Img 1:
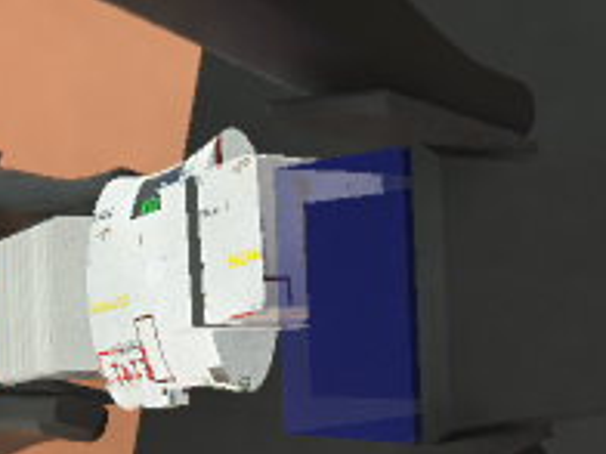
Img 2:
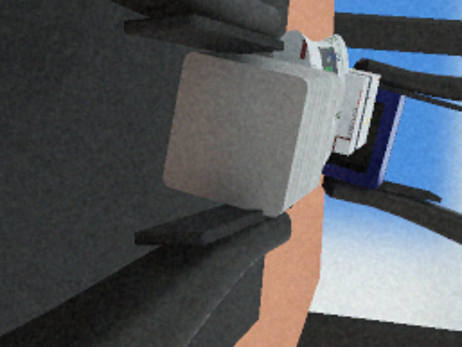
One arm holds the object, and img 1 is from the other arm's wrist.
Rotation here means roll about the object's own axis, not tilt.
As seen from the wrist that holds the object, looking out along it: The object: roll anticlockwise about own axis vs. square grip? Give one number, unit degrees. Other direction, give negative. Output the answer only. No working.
-17
